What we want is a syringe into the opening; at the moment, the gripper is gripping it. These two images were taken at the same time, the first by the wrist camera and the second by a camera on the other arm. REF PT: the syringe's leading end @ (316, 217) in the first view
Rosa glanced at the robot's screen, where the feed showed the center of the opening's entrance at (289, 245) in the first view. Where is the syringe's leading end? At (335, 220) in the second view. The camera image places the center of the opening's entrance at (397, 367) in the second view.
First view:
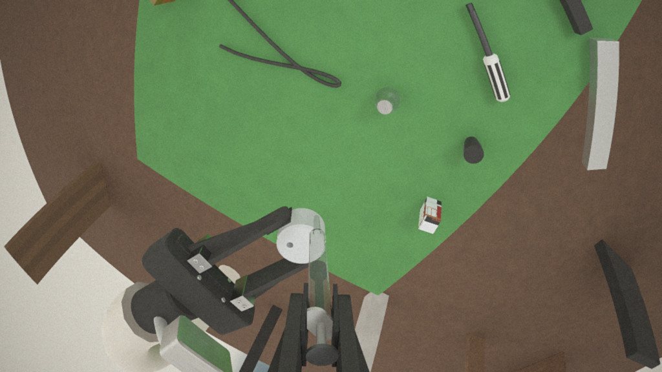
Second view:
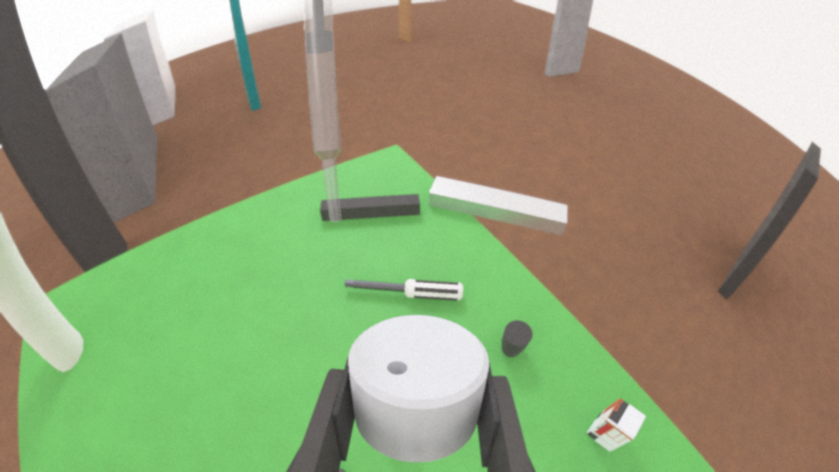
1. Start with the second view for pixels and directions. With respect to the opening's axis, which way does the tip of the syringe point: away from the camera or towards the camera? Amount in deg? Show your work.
If it were straight, the syringe would be seen about 70° from end-on
It's seen about 75° from end-on
Its back end leans 75 - 70 = 5° away from the camera, so its tip points towards the camera
Answer: Towards, 5°
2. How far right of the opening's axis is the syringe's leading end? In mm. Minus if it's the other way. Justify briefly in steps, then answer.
Tip at (335, 220), opening at (397, 367)
Gap along the axis ≈ 25.7 mm
Pushed straight in, it lands at (339, 287)
Its miss has a component of 51.9 px left
Scale that way ≈ 3.19 px/mm
Offset = 51.9 / 3.19 = 16.3 mm
Answer: -16.3
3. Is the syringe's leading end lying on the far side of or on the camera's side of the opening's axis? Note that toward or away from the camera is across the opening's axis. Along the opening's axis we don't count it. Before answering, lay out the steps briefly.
The second view: tip at (335, 220), opening at (397, 367)
The first view: tip at (316, 217), opening at (289, 245)
Let g be the gap along the axis, d the offset away from the second view's camera, and s the offset to the right in the second view
s ≈ -16.3 mm
In the second view it looks 47.3 mm out along the axis: 0.73 g + 0.68 d + 0.08 s = 47.3
In the first view it looks -19.5 mm out along the axis: 0.61 g - 0.61 d + 0.5 s = -19.5
Solving: g = 25.5 mm, d = 44.1 mm
Answer: Far side
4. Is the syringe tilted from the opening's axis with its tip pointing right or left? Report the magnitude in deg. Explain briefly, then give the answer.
Tip at (335, 220)
50 mm back along its center line: (321, 68)
If it were straight, that would be at (332, 66)
The difference has a component of 12.7 px left
At about 3.21 px/mm, that's 12.7 / 3.21 = 4.0 mm
Its back end leans asin(4.0 / 50) = 5° that way, so its tip points right
Answer: Right, 5°
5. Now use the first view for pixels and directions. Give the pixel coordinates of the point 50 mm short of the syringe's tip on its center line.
(318, 260)
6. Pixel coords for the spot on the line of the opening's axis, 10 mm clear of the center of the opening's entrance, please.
(289, 252)
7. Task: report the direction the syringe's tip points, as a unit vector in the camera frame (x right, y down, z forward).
[-0.06, -0.33, 0.94]
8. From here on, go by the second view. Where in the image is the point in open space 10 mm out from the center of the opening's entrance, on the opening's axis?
(397, 338)
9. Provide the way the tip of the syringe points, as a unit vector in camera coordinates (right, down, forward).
[0.06, 0.94, 0.33]
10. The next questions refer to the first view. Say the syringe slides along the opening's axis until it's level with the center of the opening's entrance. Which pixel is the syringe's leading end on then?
(316, 198)
